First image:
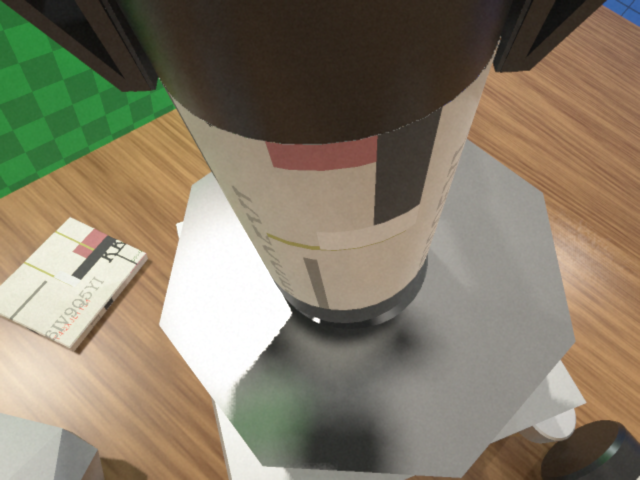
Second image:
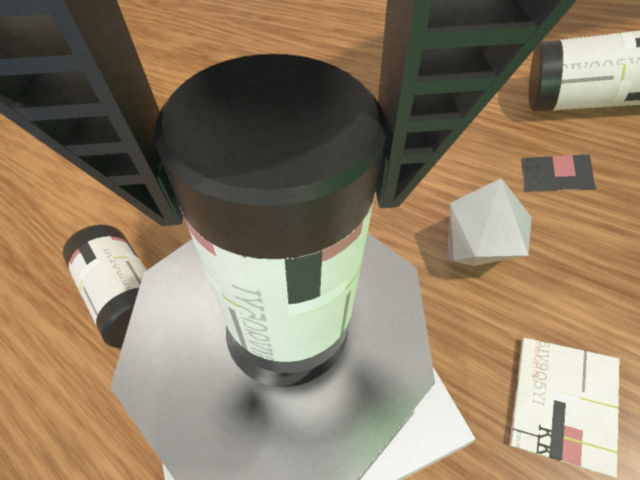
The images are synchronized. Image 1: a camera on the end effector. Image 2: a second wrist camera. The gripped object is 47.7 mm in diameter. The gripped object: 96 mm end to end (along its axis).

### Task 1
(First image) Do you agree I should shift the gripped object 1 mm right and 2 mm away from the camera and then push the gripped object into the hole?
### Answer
Not yet. Swing the gripped object's rear end 3 deg right, pivoting on its leading end. Then make that move, and guide it straight in.
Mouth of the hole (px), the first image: (349, 252)
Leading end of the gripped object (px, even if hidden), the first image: (344, 248)
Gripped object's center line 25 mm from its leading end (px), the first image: (340, 205)
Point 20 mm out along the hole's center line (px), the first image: (350, 221)
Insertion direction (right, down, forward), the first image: [0.03, 0.44, 0.90]
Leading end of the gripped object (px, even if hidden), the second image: (289, 315)
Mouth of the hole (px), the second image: (287, 324)
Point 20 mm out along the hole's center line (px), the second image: (282, 302)
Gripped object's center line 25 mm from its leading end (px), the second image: (287, 283)
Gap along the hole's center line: 6 mm
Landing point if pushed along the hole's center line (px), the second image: (291, 321)
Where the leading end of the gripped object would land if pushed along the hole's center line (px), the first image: (344, 256)
